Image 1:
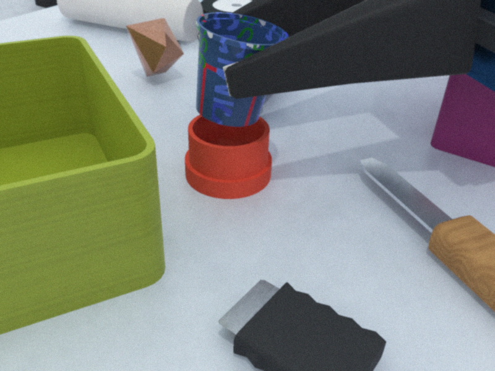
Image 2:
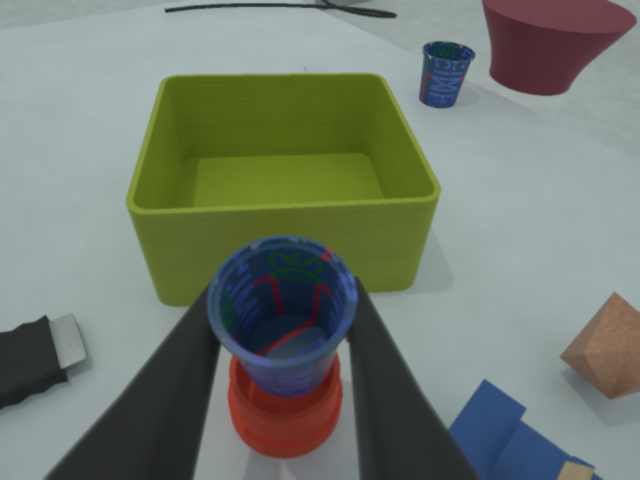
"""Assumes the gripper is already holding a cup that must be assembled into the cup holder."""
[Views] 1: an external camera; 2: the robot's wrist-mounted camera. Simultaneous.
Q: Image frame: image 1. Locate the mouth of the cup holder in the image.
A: x=228, y=127
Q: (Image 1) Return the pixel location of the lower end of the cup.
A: x=227, y=111
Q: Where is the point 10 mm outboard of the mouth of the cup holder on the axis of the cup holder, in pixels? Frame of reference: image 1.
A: x=229, y=107
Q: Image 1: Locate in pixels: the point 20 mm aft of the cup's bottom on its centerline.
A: x=235, y=68
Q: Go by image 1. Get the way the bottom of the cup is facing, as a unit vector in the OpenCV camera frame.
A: [-0.19, 0.82, 0.54]
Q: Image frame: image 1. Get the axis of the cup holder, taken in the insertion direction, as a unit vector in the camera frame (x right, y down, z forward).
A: [-0.03, 0.82, 0.57]
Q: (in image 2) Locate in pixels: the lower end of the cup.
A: x=289, y=353
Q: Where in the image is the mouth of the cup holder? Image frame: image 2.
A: x=285, y=366
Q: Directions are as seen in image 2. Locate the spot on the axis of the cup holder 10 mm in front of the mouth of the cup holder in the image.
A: x=284, y=349
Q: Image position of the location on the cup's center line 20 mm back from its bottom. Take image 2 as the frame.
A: x=285, y=324
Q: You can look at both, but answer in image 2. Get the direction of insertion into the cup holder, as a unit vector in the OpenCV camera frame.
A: [-0.04, 0.72, 0.70]
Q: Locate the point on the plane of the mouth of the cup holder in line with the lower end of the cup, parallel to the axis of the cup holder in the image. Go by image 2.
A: x=289, y=365
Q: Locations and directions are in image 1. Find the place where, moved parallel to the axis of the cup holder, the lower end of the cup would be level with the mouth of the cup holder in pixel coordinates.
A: x=227, y=126
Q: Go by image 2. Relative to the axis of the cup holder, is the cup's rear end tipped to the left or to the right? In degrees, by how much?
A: 2° left
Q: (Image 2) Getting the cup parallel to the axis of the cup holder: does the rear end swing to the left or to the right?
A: right
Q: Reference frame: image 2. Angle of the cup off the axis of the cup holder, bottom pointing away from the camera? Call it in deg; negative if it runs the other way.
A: +9
